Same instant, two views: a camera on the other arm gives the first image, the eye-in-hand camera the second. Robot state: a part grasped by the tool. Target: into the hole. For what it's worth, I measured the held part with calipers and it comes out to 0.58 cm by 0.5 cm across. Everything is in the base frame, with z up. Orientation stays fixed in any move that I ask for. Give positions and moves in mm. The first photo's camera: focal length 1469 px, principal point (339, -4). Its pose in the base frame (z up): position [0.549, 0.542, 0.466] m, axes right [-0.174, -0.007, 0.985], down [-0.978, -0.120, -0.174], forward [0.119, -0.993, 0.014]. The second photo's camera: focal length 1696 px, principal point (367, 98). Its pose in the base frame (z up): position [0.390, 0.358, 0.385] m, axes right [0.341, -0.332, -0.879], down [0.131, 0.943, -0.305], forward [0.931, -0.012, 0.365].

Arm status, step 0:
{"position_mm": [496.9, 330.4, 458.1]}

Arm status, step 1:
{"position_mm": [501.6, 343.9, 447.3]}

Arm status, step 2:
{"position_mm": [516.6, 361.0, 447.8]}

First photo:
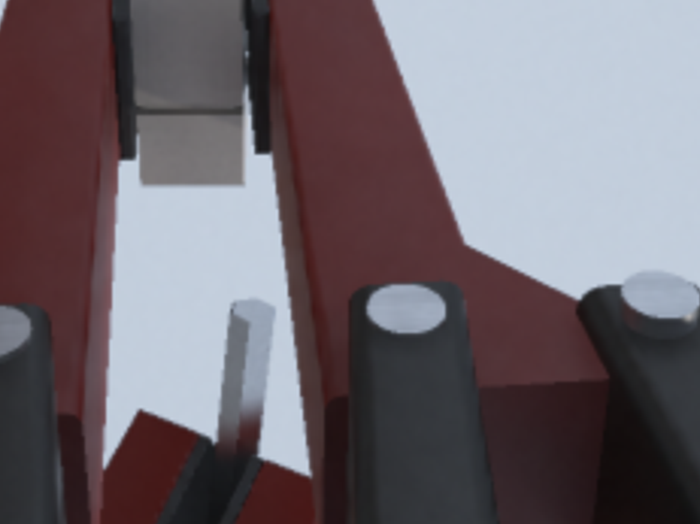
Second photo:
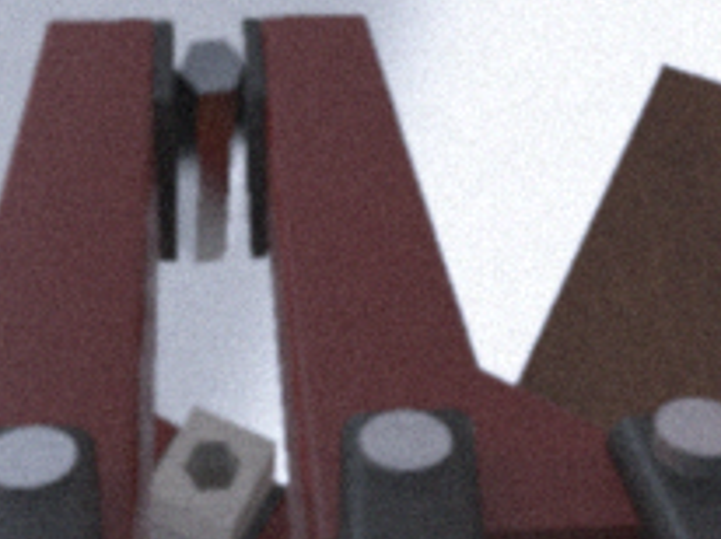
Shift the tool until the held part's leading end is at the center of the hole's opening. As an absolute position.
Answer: [534.0, 384.5, 446.6]
